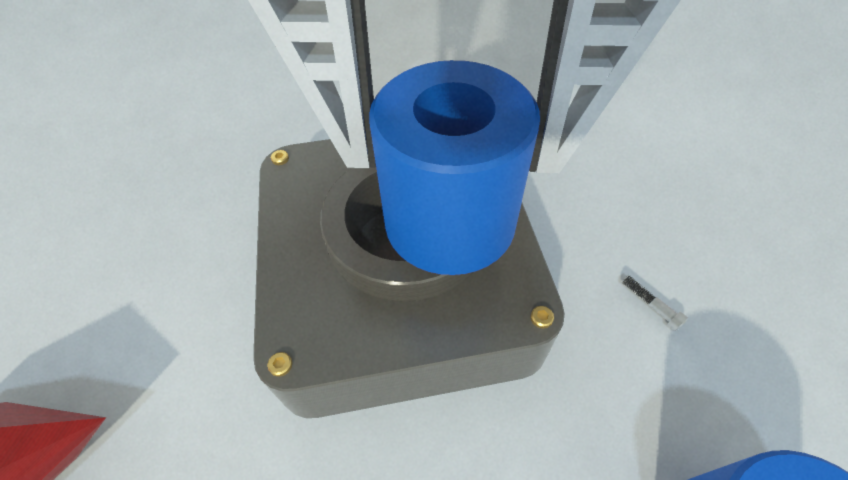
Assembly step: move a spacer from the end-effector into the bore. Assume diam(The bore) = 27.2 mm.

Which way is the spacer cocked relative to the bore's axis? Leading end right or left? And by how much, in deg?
0°
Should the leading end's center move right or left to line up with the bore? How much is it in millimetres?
Left, 9.4 mm
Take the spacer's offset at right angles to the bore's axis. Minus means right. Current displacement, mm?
-9.4 mm
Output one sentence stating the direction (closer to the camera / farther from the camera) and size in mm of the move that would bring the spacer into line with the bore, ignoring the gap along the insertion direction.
Move it 6.6 mm farther from the camera.
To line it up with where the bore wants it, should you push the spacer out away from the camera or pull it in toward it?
Push out
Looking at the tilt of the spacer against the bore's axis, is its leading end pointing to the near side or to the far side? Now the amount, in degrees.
0°
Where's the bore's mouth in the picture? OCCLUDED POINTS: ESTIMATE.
x=405, y=209
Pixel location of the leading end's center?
x=450, y=219
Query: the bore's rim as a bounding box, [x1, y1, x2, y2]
[344, 165, 466, 261]
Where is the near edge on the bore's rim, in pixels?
x=405, y=261
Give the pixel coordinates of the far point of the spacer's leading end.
x=447, y=171
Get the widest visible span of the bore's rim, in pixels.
123 px
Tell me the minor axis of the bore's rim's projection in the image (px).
95 px
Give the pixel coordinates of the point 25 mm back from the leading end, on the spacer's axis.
x=453, y=123
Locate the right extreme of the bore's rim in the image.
x=466, y=207
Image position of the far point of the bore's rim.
x=405, y=165
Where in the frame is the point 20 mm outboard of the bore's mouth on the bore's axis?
x=399, y=141
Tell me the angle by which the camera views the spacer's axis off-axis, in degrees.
38°
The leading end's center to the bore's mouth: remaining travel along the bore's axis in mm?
4.5 mm
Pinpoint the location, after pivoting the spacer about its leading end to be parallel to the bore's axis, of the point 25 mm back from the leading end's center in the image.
x=453, y=123
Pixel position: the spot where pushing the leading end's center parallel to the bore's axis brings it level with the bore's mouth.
x=449, y=232
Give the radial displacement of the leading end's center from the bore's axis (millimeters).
11.5 mm
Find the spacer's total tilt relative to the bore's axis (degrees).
0°
